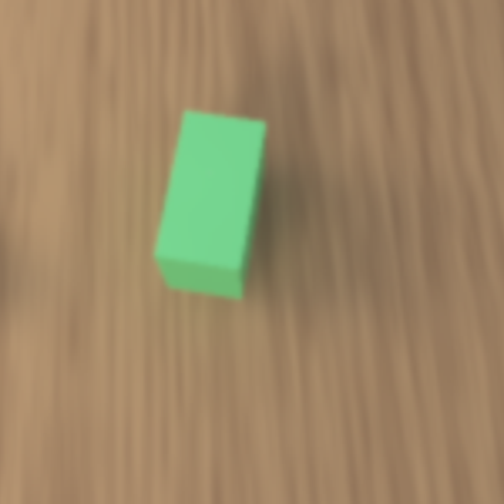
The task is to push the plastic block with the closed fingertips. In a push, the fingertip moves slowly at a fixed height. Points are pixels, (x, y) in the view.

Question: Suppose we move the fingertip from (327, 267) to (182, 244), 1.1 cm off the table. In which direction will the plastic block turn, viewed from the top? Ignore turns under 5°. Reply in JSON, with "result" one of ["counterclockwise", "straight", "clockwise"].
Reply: {"result": "clockwise"}
